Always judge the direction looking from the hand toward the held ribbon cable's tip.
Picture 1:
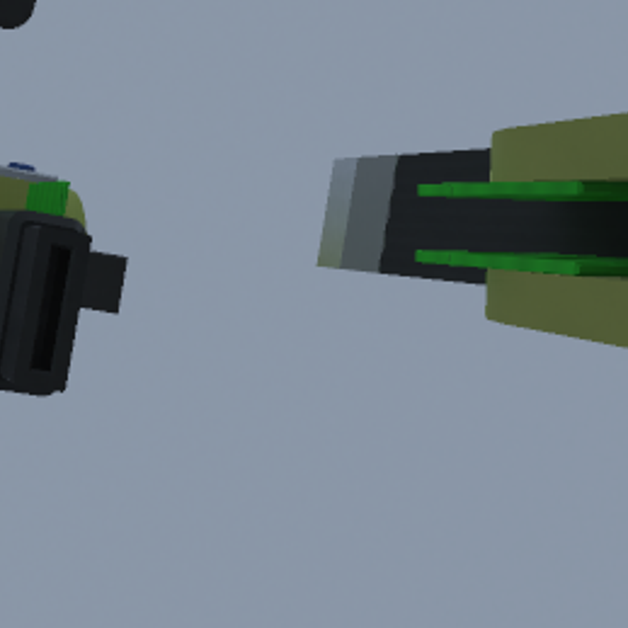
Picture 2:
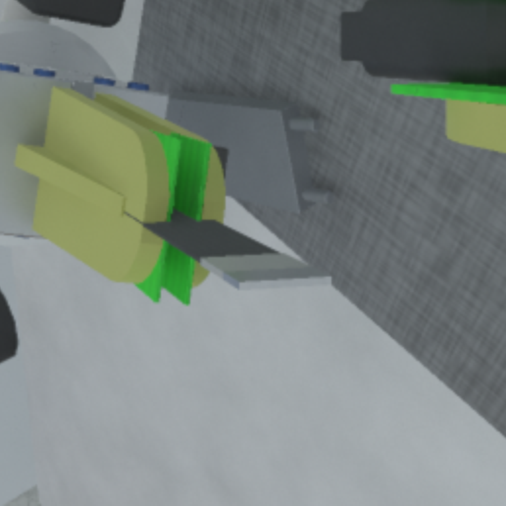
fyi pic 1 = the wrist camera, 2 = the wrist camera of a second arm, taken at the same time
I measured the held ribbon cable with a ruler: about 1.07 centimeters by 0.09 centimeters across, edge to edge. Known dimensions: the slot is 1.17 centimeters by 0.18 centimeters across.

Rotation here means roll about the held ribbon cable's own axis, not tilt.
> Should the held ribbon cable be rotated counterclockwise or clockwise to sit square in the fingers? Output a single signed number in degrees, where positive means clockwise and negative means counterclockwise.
-8
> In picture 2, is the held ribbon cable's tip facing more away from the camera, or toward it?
toward
